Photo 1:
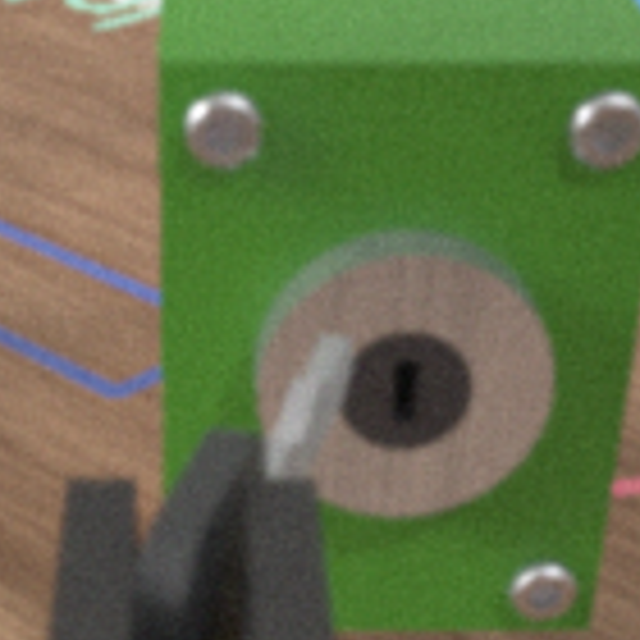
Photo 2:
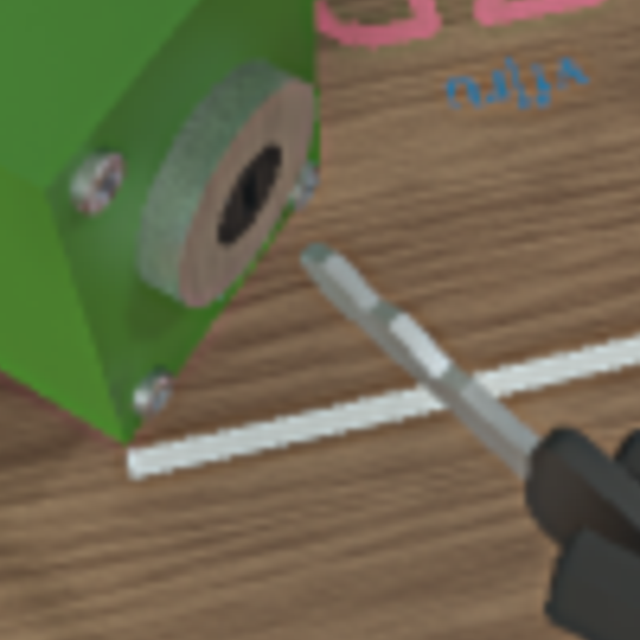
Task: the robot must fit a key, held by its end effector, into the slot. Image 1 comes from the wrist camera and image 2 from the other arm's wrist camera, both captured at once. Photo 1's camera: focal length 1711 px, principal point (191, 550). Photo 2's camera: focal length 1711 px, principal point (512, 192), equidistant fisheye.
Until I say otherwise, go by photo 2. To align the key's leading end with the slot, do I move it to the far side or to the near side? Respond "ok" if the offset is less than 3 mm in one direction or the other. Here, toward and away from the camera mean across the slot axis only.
far side

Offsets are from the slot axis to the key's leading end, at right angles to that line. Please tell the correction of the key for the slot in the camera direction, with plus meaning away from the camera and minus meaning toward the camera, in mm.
+13 mm

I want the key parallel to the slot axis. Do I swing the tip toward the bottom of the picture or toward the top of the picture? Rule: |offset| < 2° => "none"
down

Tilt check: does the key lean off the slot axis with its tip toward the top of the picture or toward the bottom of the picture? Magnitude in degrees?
13° up

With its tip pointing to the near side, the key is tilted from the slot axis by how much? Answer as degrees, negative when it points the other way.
-9

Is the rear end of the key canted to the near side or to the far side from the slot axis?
near side
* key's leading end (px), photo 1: (339, 348)
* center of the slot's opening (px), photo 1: (405, 392)
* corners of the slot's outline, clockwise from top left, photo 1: (394, 360), (420, 360), (415, 423), (390, 423)
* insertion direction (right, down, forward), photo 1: [0.00, -0.56, 0.83]
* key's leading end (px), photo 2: (308, 252)
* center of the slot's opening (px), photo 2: (249, 195)
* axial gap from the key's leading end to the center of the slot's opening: 12 mm
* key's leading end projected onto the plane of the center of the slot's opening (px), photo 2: (203, 195)
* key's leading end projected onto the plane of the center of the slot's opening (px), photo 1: (329, 283)

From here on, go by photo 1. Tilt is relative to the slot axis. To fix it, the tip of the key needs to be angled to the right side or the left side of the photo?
It needs to be angled to the left side.

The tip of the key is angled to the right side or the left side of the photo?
It is angled to the right side.
